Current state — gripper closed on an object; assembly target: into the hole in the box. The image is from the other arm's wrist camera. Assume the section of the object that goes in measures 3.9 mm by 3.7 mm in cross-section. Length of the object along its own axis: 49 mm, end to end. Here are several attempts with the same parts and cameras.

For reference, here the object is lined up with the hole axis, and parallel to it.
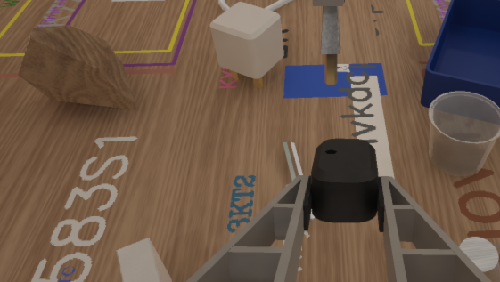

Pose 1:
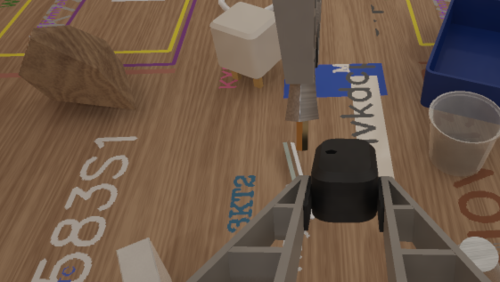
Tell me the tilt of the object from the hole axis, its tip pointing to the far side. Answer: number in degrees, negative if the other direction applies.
-11

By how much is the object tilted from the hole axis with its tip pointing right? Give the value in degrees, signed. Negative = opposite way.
-2

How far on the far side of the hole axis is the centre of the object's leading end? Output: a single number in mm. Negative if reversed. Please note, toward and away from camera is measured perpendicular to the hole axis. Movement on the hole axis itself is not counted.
+1.0
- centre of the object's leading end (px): x=301, y=149

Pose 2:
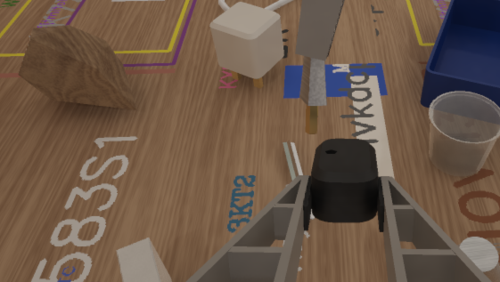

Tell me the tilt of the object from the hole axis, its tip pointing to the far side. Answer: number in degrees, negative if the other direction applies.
-2

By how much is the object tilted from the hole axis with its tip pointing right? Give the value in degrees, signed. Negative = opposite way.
-2

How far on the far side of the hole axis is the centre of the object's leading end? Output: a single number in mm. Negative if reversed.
-6.5
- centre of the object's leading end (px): x=311, y=132

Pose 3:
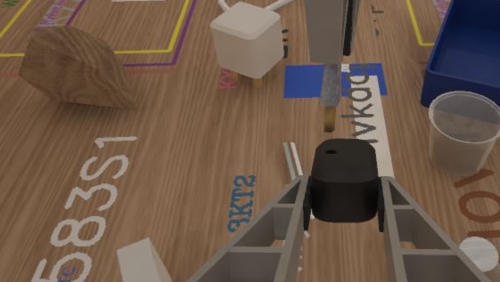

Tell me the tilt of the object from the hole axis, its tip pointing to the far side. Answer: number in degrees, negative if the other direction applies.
+1

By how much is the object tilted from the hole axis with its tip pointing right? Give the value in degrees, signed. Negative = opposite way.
-4

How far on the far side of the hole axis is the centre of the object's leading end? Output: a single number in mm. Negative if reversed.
+0.7
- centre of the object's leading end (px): x=328, y=130
